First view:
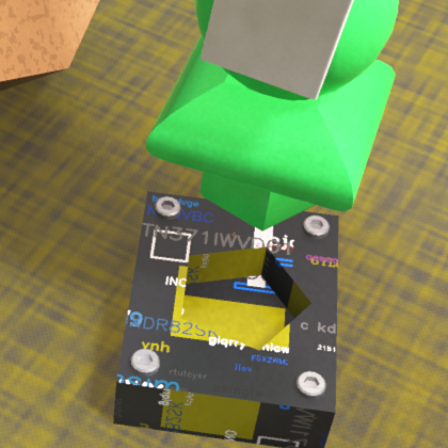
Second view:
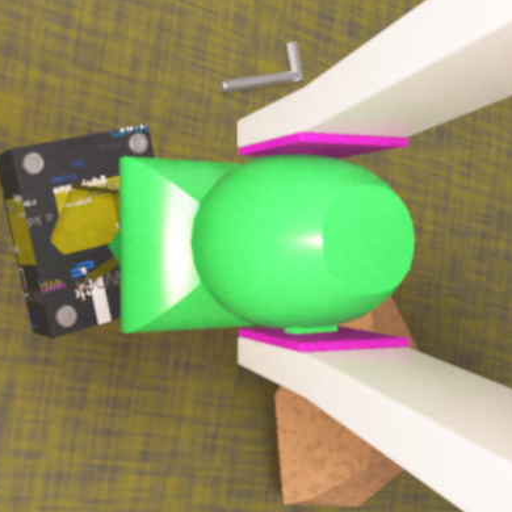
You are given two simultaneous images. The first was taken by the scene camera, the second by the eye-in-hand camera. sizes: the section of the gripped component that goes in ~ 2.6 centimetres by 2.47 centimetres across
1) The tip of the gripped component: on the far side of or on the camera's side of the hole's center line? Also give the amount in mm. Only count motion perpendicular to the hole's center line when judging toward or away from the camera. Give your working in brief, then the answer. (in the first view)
The first view: tip at [259, 186], hole at [241, 293]
The second view: tip at [152, 246], hole at [97, 229]
Let g be the gap along the axis, d the offset away from the first view's camera, and s the offset to the right in the first view
s ≈ -0.4 mm
In the first view it looks 23.3 mm out along the axis: 0.63 g + 0.77 d = 23.3
In the second view it looks 5.7 mm across the axis (down is positive): 1.0 d + 0.05 s = 5.7
Solving: g = 30.0 mm, d = 5.7 mm
So: 5.7 mm to the far side
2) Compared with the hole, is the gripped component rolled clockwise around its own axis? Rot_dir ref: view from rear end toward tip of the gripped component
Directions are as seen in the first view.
yes
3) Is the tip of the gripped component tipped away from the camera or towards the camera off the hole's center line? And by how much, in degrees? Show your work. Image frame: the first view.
If it were straight, the gripped component would be seen about 44° from end-on
It's seen about 44° from end-on
Its rear end leans 44 - 44 = 0°
So: 0°
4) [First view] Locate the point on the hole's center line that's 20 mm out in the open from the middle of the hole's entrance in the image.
[252, 236]
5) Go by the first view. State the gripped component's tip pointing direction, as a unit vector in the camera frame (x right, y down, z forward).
[-0.03, 0.68, 0.74]
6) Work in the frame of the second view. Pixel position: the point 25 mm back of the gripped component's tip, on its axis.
[210, 244]
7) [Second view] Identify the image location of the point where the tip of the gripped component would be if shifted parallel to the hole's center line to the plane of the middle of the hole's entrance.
[101, 247]
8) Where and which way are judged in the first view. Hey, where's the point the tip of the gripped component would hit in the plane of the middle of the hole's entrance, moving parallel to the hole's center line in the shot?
[243, 274]
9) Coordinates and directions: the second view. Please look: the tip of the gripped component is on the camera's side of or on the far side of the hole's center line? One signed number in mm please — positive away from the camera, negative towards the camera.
0.9
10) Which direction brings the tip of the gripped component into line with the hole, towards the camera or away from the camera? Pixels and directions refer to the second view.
towards
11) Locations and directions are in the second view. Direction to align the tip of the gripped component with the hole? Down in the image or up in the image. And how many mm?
5.7 mm up
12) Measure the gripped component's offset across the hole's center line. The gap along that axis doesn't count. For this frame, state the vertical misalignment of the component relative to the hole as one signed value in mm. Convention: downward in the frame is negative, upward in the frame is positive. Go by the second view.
-5.7 mm
